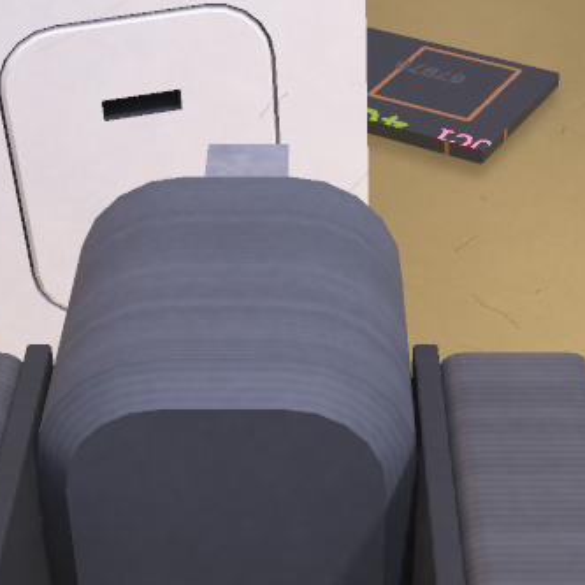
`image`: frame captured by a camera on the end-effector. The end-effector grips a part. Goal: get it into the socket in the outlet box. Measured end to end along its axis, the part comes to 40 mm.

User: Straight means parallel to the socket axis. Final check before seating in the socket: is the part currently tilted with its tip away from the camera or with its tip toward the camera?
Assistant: It is tilted with its tip 6° away from the camera.

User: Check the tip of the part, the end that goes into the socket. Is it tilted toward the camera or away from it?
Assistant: Away from it

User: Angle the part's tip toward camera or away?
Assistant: toward

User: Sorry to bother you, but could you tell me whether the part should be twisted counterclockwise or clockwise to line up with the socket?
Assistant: Counterclockwise

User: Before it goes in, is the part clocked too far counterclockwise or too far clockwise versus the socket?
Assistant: clockwise

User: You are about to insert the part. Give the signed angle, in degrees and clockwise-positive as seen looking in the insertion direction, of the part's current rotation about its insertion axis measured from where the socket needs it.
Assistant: +2°

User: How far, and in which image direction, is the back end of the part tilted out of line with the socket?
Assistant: 13° to the left

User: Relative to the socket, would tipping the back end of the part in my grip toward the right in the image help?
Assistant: Yes

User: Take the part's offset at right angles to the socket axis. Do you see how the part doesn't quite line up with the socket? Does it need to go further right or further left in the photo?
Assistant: It needs to go further left.

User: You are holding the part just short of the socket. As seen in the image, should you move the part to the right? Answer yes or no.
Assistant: No
